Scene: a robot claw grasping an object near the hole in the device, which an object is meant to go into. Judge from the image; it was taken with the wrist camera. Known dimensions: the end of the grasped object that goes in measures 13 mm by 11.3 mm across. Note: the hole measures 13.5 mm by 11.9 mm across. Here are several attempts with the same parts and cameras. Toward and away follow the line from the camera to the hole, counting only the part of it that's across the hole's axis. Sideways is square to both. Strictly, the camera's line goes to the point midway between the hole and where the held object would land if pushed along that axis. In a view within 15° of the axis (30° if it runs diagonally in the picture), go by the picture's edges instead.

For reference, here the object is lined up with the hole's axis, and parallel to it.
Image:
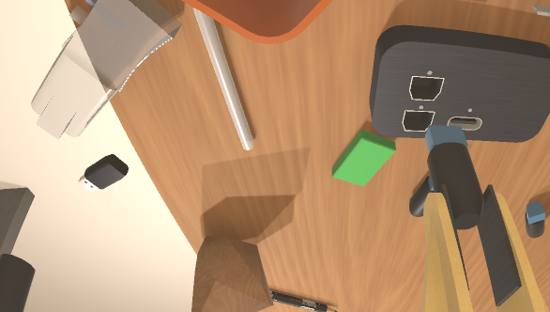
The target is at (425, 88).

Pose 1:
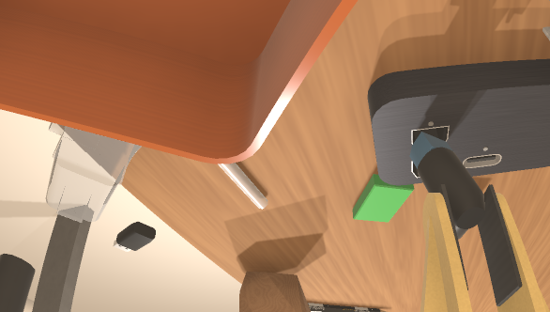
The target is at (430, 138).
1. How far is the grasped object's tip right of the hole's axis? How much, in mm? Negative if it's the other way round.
-2.3
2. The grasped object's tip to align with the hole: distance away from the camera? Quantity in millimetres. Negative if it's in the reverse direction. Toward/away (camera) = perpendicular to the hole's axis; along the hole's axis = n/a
-2.4
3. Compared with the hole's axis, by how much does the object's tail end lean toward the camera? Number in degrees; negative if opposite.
11.1
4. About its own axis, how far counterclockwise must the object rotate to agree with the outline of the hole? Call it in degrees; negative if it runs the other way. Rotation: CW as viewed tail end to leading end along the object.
38.8
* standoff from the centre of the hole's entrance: 1.9 mm

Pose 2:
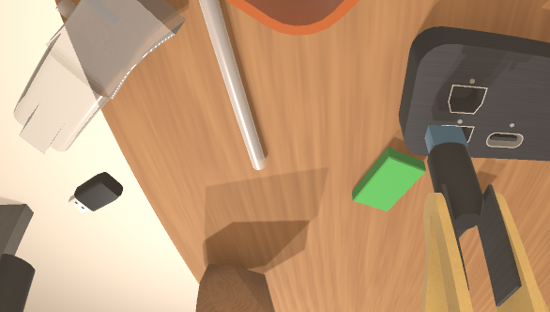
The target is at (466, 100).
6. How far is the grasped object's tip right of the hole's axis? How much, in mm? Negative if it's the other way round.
-14.3
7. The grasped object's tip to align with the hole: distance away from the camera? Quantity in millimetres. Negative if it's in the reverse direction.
-5.3
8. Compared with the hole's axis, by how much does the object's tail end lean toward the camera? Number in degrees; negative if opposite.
-2.8
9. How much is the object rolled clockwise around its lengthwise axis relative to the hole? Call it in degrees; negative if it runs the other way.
0.0
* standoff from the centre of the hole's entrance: 7.6 mm

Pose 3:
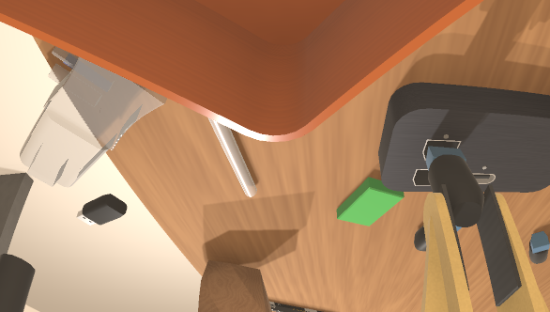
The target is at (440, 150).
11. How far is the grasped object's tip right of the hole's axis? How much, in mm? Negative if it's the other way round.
-0.3
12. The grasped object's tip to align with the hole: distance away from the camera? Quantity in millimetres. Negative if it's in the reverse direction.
-0.1
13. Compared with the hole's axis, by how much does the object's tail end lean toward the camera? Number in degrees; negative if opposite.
25.6
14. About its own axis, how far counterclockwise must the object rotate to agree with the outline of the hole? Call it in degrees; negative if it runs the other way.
-0.1
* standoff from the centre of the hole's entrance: 4.7 mm

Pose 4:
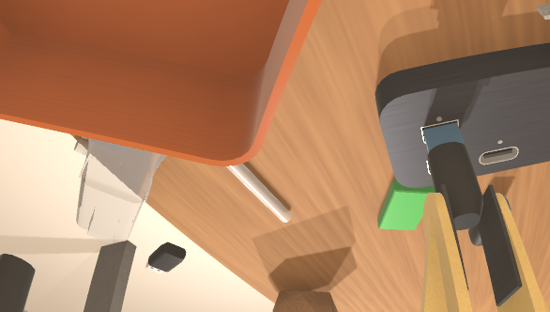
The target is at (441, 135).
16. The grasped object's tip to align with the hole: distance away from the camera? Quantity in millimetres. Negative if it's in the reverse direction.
-0.3
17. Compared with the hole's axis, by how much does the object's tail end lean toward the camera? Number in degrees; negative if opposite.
0.0
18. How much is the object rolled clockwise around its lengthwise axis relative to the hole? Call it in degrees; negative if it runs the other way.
0.0
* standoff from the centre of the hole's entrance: 0.2 mm

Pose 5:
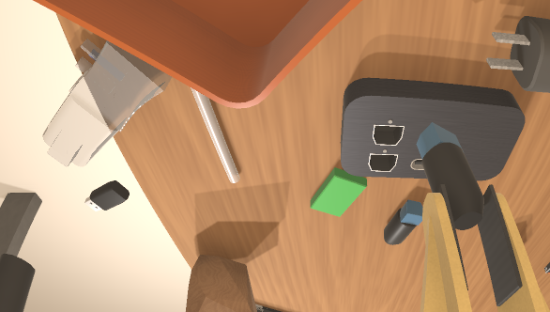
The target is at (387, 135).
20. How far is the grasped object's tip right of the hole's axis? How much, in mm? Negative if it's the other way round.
19.1
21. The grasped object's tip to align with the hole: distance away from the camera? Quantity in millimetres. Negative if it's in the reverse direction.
21.5
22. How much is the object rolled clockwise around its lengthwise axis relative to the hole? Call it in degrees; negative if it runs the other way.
30.2
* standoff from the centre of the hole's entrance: 29.8 mm

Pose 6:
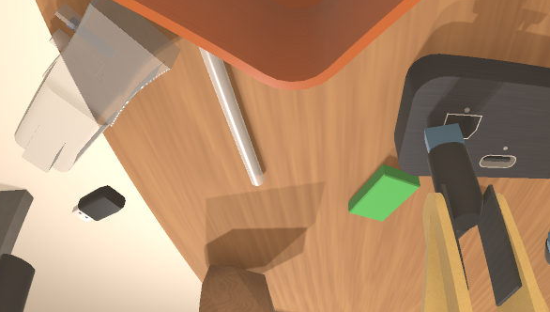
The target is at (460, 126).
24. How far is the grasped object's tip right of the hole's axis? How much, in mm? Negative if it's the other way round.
-8.2
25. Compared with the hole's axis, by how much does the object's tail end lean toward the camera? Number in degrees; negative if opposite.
0.4
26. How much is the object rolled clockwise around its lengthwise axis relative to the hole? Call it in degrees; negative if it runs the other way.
-15.5
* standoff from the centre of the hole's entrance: 2.7 mm

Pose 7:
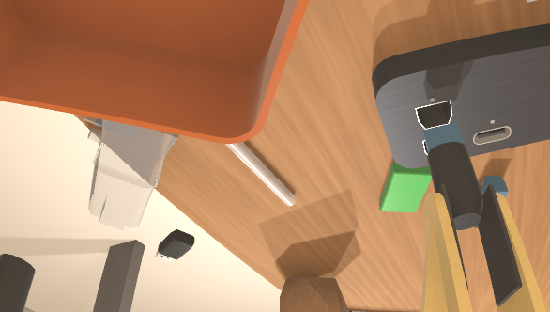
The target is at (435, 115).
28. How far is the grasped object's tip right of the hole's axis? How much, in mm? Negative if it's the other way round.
-0.1
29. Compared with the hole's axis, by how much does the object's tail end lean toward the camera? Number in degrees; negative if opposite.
0.2
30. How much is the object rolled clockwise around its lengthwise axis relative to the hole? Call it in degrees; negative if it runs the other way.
0.0
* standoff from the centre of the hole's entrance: 11.5 mm
